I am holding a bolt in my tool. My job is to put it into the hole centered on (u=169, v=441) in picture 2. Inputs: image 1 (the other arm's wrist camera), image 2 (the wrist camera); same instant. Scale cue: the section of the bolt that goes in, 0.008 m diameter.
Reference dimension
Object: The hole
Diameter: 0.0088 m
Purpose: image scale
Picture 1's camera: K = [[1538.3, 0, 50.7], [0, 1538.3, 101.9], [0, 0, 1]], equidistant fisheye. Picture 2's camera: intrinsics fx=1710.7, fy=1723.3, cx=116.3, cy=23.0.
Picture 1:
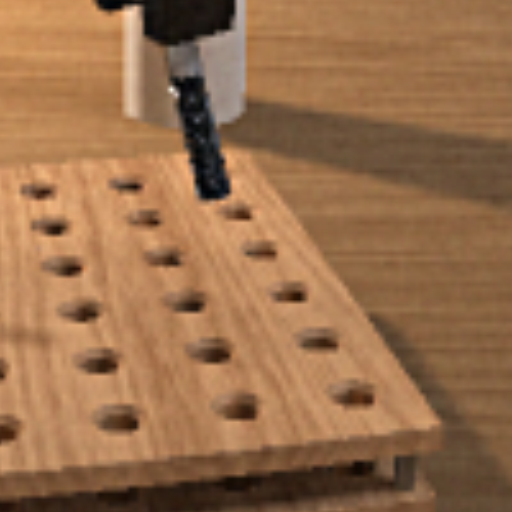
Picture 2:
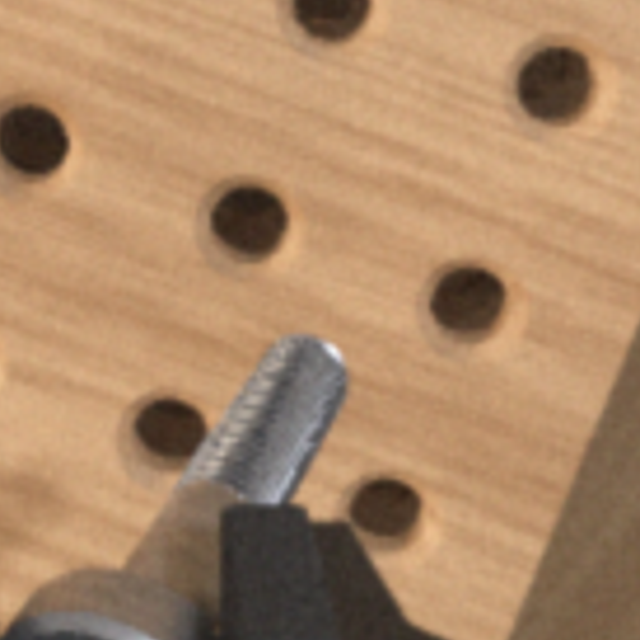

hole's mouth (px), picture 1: (98, 360)
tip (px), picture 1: (215, 198)
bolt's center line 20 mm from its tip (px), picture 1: (193, 106)
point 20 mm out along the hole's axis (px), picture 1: (97, 279)
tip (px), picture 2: (305, 375)
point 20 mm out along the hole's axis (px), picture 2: (161, 517)
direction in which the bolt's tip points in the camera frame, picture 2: [0.35, -0.22, 0.91]
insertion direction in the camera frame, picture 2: [0.07, -0.13, 0.99]
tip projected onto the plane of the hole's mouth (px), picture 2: (291, 254)
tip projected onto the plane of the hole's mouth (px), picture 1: (211, 361)
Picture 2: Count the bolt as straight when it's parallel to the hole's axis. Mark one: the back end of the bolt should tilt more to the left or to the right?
right
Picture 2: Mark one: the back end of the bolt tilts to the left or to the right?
left
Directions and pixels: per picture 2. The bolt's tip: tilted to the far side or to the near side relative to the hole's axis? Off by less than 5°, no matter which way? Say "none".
near side
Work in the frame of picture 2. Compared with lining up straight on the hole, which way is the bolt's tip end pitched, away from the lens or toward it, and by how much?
Toward the lens, 6.2°
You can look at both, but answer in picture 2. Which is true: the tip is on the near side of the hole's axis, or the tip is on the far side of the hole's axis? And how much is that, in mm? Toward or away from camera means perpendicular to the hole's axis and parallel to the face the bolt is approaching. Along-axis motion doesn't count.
21 mm to the near side
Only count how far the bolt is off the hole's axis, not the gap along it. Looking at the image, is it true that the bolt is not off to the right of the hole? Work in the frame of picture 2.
No
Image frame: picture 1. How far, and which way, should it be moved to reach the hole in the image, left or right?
25 mm left
